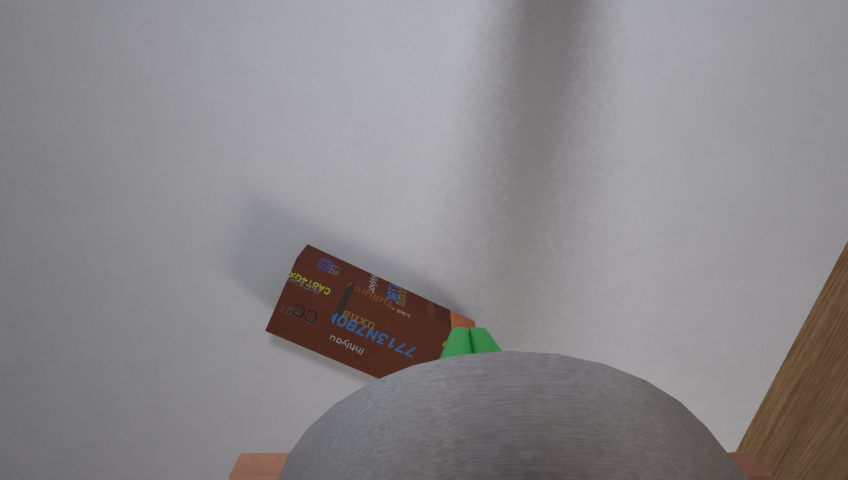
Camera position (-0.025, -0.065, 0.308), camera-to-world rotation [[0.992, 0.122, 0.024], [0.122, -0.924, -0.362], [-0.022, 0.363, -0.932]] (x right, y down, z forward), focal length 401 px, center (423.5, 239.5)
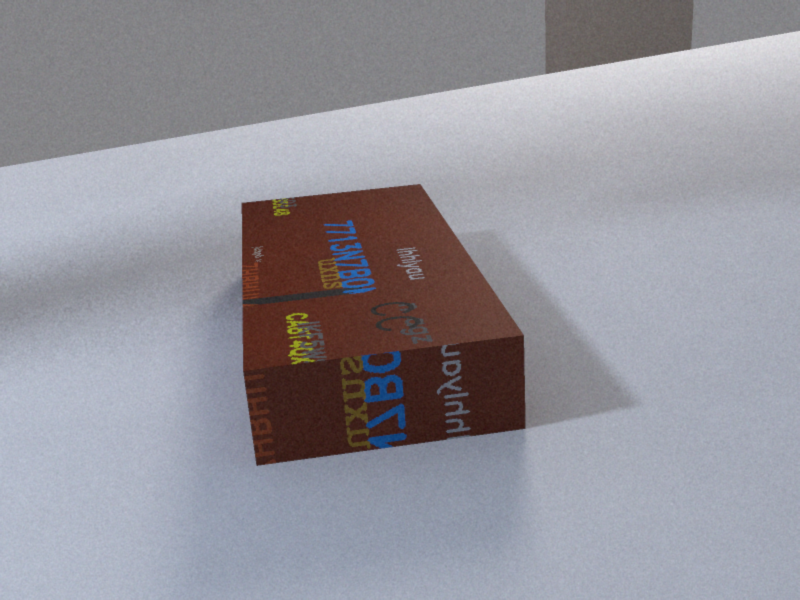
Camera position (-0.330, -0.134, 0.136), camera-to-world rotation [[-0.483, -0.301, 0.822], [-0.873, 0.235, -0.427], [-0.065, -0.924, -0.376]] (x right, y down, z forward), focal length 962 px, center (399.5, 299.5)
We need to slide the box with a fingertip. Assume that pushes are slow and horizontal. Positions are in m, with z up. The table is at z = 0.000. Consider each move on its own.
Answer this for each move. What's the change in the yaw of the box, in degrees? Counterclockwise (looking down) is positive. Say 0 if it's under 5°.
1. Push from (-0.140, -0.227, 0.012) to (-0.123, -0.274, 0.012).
18
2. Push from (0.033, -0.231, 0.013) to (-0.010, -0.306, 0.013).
-37
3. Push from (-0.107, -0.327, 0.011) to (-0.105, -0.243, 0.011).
-26
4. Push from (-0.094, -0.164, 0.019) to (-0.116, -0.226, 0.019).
14
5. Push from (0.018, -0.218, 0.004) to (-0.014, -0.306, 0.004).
-40
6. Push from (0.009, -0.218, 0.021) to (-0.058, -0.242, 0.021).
16
